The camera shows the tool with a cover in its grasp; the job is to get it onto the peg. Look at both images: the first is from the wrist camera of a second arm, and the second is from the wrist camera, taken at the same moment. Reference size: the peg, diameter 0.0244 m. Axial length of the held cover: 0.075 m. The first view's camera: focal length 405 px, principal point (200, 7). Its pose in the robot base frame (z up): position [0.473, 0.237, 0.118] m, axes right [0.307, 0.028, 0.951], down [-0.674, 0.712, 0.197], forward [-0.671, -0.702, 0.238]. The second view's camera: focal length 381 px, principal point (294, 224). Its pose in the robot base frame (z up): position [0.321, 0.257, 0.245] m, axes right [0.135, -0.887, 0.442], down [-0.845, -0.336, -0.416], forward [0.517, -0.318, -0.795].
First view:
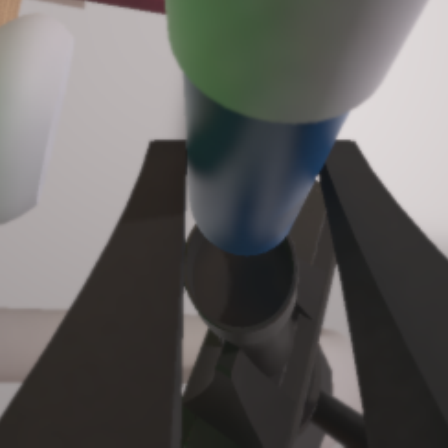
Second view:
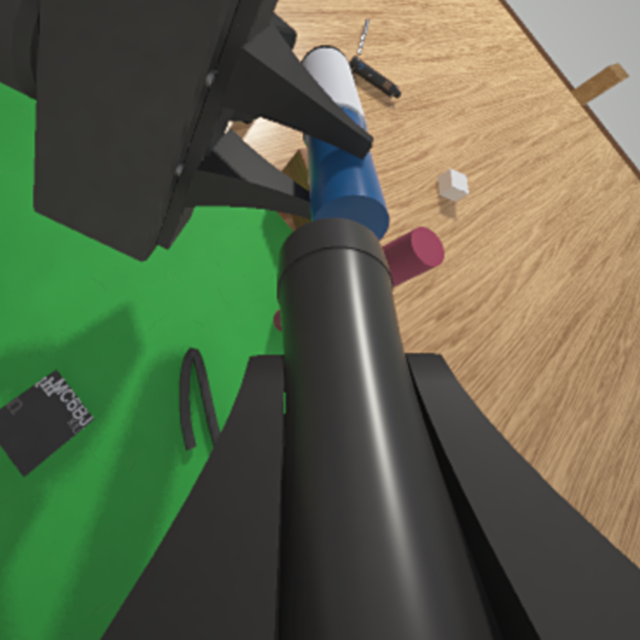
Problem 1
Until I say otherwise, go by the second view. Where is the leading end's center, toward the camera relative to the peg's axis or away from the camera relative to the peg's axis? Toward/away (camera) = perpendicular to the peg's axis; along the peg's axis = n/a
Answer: toward
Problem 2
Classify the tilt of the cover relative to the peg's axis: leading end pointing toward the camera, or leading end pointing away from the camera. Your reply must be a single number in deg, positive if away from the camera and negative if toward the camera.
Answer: 9.1
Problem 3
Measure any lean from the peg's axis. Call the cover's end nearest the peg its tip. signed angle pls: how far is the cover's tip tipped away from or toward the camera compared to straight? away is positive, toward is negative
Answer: +9.1°
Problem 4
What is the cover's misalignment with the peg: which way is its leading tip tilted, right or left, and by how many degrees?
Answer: Left, 1.6 degrees
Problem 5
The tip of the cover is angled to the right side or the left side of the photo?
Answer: It is angled to the left side.
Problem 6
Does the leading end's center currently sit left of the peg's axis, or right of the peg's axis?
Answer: left
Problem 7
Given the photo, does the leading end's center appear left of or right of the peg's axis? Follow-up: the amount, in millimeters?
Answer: 7 mm left
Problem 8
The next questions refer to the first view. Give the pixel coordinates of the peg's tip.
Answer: (242, 194)
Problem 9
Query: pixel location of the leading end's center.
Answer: (238, 260)
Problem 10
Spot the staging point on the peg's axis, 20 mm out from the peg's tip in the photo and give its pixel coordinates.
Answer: (236, 223)
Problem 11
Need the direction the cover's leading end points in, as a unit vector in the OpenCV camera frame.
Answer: [-0.14, -0.74, -0.65]
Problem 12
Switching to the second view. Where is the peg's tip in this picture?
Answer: (350, 225)
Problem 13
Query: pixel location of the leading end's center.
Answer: (330, 261)
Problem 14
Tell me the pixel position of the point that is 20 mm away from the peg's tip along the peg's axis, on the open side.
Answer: (359, 274)
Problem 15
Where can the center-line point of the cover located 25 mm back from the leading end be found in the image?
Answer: (340, 333)
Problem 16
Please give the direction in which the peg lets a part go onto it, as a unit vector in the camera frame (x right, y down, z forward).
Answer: [-0.01, -0.68, 0.74]
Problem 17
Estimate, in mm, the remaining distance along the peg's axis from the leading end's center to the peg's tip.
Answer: 18 mm
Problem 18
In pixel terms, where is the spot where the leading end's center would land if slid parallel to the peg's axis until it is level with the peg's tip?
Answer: (325, 216)
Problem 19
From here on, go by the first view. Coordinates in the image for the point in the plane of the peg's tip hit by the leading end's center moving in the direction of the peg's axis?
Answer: (244, 237)
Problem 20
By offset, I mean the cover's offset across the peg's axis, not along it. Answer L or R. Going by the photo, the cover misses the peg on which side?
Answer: R
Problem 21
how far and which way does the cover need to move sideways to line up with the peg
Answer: 3 mm left
